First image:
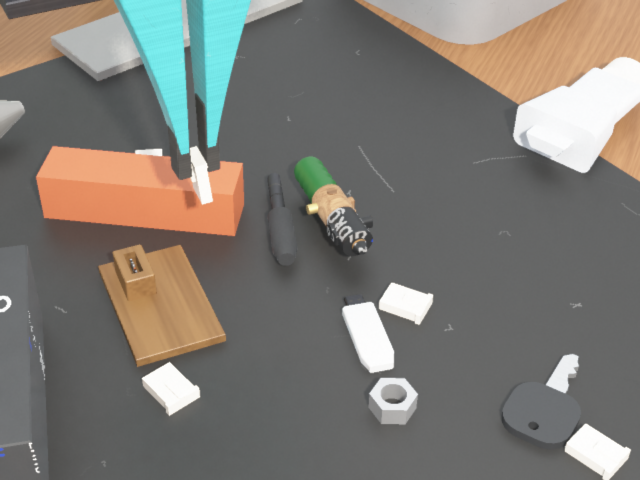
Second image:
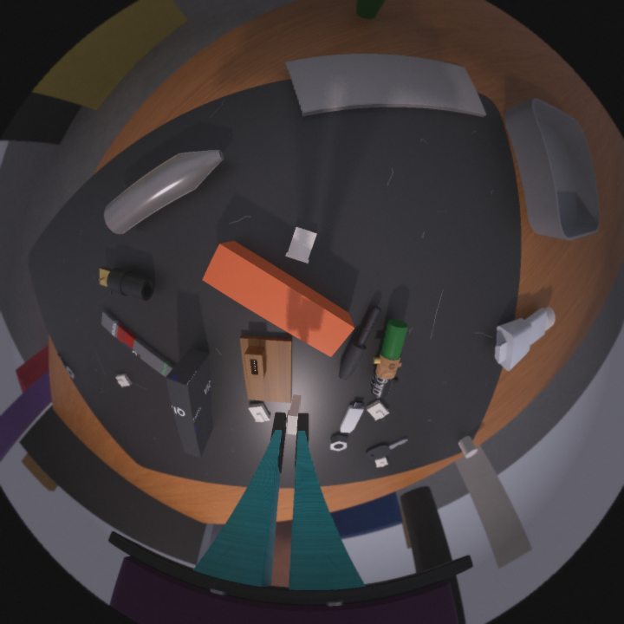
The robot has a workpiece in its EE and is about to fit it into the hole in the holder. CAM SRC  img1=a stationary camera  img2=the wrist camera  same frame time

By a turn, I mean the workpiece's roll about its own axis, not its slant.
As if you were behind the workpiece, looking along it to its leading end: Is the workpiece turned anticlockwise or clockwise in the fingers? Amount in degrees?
clockwise, 4.7 degrees
